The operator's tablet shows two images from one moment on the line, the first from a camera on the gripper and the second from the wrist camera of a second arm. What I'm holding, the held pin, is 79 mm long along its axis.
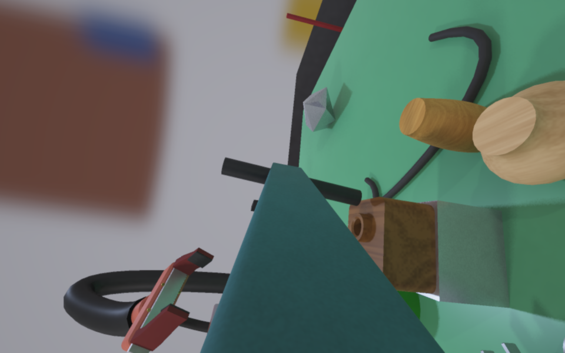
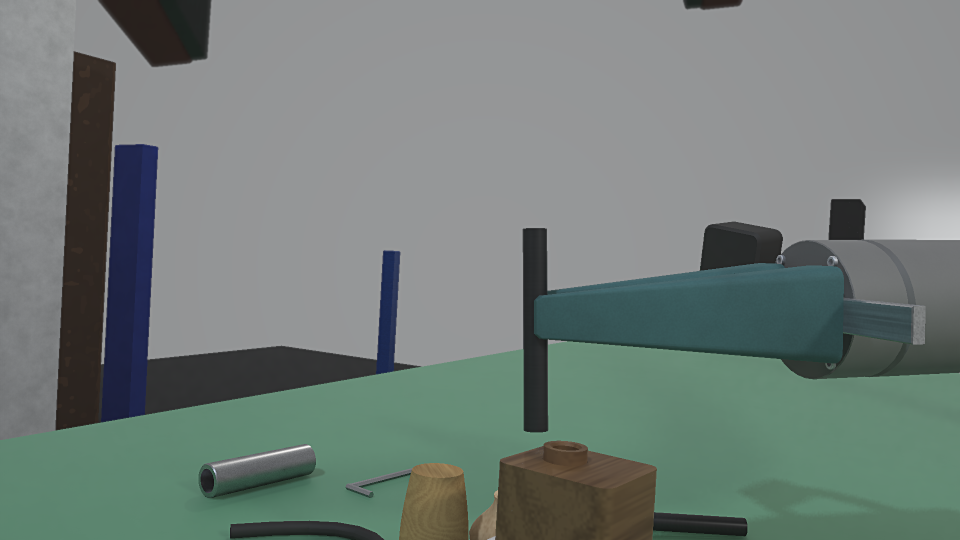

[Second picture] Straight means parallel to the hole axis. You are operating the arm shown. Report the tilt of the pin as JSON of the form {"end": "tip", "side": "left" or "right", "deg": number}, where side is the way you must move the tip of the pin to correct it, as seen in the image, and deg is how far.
{"end": "tip", "side": "left", "deg": 4}
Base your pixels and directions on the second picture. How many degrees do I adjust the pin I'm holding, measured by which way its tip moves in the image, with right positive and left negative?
-4°
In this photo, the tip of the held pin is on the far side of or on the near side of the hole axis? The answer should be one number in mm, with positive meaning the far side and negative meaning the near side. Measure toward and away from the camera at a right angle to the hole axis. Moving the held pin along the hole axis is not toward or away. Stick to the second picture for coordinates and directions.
+12
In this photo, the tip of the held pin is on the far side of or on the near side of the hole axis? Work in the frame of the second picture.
Far side
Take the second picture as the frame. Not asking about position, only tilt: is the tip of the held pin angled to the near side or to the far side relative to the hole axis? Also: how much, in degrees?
2° to the near side
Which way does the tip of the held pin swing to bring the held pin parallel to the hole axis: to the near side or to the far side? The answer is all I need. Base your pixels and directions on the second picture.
Far side
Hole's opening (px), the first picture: (356, 226)
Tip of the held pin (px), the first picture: (357, 198)
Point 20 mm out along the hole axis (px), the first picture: (323, 222)
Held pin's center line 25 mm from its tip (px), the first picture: (317, 188)
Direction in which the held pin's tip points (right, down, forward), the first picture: [0.96, 0.23, 0.12]
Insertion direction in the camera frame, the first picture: [0.98, 0.16, 0.14]
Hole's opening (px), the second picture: (565, 446)
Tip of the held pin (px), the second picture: (535, 430)
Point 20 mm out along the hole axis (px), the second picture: (569, 393)
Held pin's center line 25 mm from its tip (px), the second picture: (535, 366)
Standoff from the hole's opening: 2 mm
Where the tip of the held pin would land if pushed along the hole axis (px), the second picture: (535, 436)
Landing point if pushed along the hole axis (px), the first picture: (361, 198)
